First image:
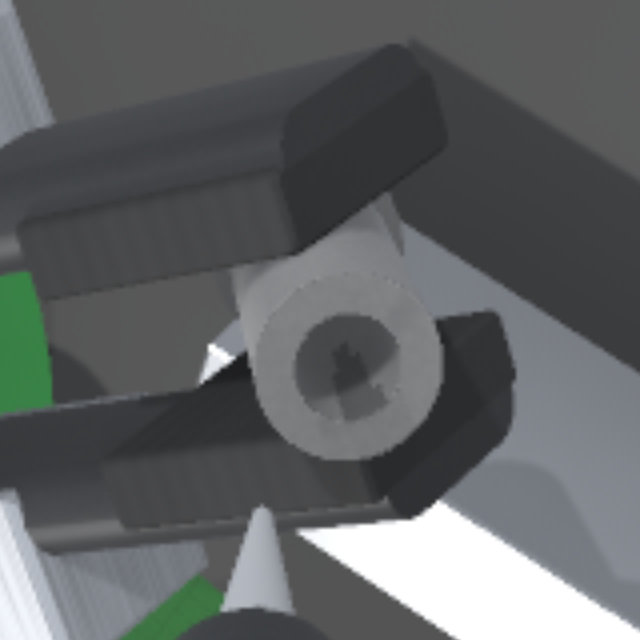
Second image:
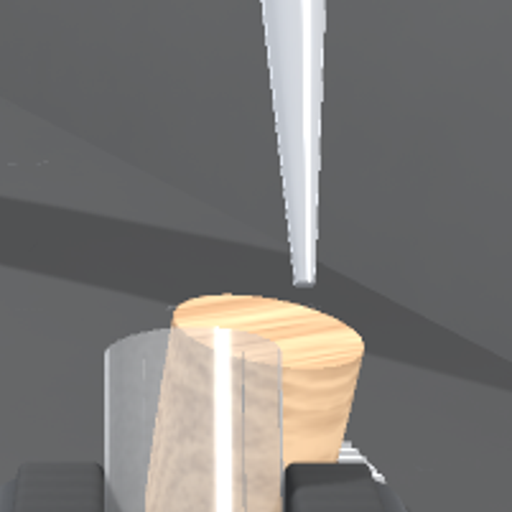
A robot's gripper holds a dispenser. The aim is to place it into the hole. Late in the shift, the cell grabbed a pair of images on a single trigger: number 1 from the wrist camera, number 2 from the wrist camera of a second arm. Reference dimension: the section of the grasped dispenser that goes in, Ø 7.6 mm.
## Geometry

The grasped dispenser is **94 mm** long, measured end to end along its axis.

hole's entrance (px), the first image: (348, 368)
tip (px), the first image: (262, 516)
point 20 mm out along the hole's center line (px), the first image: (373, 439)
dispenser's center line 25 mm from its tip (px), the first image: (257, 623)
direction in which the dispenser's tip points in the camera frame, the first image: [0.07, -0.44, 0.90]
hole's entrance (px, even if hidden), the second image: (192, 356)
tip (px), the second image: (304, 284)
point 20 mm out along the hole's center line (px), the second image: (190, 127)
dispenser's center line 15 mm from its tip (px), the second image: (297, 95)
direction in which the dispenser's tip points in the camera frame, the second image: [0.03, 0.99, -0.11]
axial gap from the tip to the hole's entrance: 2.5 mm
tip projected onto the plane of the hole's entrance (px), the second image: (305, 315)
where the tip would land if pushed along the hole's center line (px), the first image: (260, 506)
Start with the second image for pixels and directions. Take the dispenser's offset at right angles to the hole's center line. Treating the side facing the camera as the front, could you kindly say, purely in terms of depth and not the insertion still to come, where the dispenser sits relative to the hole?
In front of it
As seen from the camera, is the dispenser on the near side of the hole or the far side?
near
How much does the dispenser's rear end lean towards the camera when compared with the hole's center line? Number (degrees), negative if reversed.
+4
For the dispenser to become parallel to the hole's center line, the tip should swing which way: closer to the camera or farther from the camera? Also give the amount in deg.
closer, 4 degrees
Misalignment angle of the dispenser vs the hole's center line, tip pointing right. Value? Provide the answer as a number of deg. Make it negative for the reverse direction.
+1
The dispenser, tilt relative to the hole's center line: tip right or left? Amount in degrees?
right, 1 degree
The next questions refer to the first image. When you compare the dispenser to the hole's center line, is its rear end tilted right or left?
left
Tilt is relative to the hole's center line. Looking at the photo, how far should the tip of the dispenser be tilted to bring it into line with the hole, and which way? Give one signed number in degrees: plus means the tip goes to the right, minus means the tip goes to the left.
-4°
